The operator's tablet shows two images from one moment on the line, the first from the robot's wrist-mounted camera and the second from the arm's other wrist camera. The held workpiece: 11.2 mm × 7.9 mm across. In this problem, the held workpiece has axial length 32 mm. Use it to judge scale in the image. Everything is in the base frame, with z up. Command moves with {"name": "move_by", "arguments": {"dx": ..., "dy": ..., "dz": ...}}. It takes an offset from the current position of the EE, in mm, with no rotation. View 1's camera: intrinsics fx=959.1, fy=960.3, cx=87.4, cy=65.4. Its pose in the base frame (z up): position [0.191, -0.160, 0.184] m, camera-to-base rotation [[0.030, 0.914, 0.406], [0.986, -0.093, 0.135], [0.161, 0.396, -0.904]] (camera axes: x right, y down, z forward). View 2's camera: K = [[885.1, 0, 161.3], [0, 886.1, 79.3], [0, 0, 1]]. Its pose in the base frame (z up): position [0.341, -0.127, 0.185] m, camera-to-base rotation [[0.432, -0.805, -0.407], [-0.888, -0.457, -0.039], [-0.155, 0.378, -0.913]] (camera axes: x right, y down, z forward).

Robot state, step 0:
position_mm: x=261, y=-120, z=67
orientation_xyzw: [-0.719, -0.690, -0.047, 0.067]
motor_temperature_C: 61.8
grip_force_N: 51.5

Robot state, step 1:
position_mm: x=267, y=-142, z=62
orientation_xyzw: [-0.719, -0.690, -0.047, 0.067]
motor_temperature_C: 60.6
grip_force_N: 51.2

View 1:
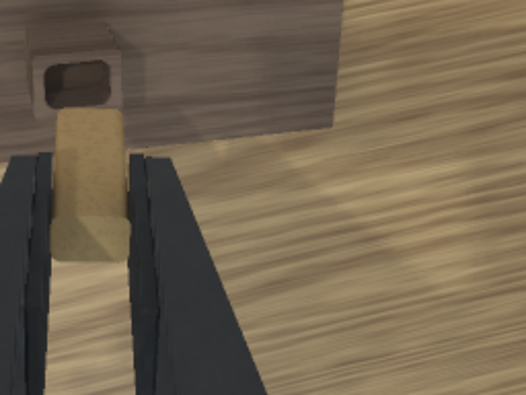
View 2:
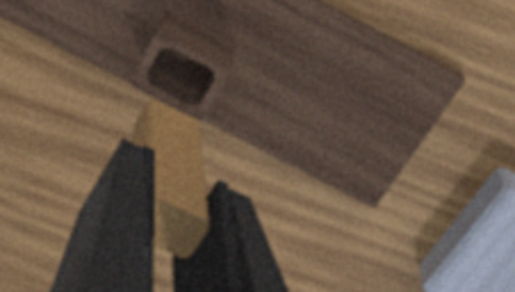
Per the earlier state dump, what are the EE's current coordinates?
x=267, y=-142, z=62

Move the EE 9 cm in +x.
{"name": "move_by", "arguments": {"dx": 90, "dy": 0, "dz": 0}}

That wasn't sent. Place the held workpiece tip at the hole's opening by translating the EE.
{"name": "move_by", "arguments": {"dx": 1, "dy": 1, "dz": -21}}

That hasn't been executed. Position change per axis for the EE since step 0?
x=6, y=-22, z=-5
